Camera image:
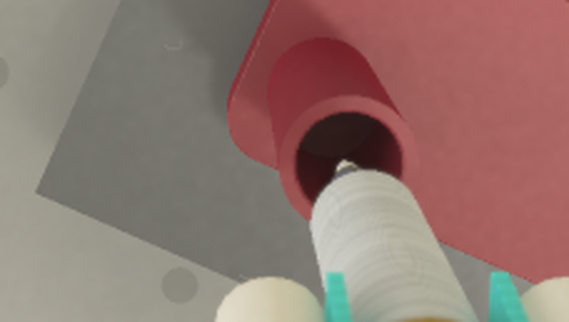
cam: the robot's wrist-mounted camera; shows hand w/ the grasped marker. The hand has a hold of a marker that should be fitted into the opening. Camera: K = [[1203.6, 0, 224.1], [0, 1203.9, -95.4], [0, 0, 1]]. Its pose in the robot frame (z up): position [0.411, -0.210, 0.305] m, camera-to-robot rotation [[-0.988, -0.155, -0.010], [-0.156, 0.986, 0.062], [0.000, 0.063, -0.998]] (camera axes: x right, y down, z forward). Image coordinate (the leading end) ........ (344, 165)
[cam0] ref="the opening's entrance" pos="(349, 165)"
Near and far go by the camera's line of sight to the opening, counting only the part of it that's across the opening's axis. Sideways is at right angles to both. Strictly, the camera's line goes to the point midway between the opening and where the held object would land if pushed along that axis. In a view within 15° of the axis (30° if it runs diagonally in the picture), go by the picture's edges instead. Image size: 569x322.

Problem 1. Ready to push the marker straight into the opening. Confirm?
Yes. It's lined up and straight, so push it straight in.
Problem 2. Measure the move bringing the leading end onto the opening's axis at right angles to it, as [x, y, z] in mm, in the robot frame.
[-0.8, -0.1, 0.0]
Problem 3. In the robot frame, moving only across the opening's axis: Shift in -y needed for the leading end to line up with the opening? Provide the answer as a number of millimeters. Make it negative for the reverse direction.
0.1
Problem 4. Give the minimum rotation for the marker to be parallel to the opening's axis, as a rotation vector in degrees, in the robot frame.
[0, 0, 0]
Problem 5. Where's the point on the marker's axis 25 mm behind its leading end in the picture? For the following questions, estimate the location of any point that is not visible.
(361, 213)
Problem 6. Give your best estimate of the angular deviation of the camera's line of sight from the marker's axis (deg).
17
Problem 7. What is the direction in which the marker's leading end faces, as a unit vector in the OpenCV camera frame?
[0.00, -0.07, 1.00]
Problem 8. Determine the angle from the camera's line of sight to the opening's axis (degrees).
17
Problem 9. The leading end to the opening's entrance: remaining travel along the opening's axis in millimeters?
0.2 mm
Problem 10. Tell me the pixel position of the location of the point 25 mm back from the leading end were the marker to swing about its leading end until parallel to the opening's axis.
(361, 212)
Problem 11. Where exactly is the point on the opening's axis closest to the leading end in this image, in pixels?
(349, 165)
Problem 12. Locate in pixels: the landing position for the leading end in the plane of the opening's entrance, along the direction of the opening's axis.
(344, 165)
